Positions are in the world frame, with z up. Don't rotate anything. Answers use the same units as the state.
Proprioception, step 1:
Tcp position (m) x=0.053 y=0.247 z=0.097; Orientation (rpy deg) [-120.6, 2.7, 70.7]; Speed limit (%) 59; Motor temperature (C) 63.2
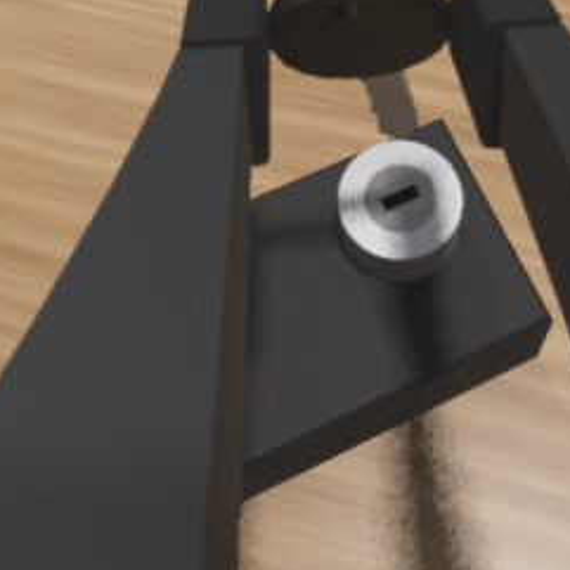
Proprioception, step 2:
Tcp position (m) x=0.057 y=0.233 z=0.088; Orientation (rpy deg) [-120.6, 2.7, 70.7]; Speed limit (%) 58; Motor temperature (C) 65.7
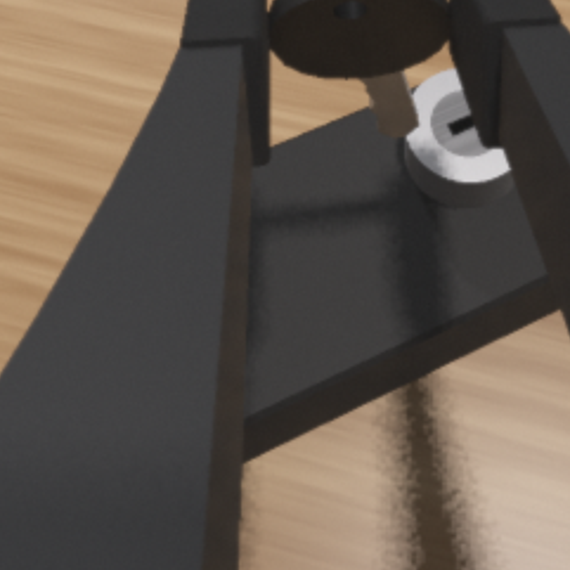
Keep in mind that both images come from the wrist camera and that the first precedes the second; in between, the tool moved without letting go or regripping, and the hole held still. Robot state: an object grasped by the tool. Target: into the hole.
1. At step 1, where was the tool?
x=0.053 y=0.247 z=0.097
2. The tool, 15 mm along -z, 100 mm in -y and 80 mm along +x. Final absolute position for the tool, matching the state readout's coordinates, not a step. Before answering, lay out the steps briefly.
Now at x=0.057 y=0.233 z=0.088
Move by x=0.080 y=-0.100 z=-0.015
x: 0.057 + 0.080 = 0.137
y: 0.233 - 0.100 = 0.133
z: 0.088 - 0.015 = 0.073
Final answer: x=0.137 y=0.133 z=0.073
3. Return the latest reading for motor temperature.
65.7 C
